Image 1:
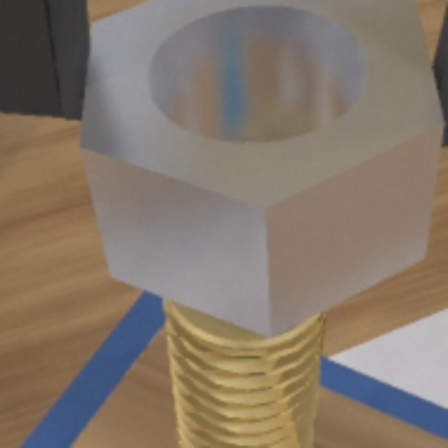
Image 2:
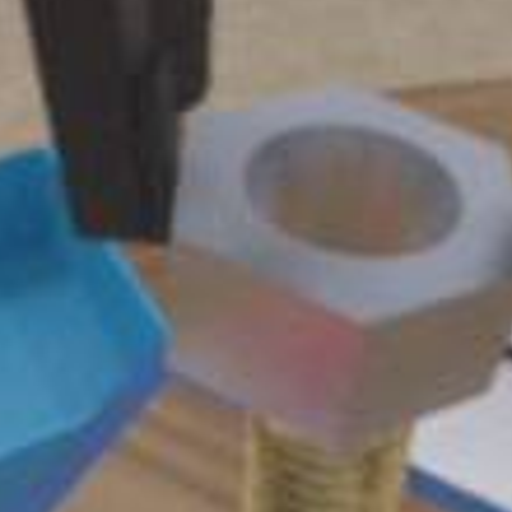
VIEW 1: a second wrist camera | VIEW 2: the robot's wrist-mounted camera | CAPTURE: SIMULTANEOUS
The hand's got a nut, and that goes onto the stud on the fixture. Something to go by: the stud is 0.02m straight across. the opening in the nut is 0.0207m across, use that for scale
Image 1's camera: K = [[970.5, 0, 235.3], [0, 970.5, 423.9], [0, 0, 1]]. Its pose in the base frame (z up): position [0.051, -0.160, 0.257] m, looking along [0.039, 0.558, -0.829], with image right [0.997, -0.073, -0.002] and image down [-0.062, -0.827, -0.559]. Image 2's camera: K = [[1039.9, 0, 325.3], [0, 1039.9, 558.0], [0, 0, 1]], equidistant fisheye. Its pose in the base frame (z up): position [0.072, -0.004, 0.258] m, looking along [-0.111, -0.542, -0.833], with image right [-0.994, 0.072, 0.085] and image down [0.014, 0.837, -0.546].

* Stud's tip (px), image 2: [336, 381]
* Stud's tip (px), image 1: [246, 280]
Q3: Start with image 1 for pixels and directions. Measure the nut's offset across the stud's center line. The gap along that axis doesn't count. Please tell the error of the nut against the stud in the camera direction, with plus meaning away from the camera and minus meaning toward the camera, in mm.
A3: +0.8 mm
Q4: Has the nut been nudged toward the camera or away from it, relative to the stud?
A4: Away from it
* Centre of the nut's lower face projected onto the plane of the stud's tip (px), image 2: [319, 385]
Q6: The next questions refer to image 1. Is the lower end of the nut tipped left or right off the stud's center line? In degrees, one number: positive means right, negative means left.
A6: +3
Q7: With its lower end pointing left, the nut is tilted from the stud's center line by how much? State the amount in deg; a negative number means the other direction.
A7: -3
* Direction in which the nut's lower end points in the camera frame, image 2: [-0.14, 0.54, 0.83]
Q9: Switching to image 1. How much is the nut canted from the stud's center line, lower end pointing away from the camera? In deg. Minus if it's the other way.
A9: 0
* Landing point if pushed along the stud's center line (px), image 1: [261, 275]
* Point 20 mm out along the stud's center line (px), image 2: [354, 243]
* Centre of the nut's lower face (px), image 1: [263, 206]
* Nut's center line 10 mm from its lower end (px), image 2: [343, 242]
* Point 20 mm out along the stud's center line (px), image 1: [247, 143]
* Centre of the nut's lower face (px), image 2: [328, 315]
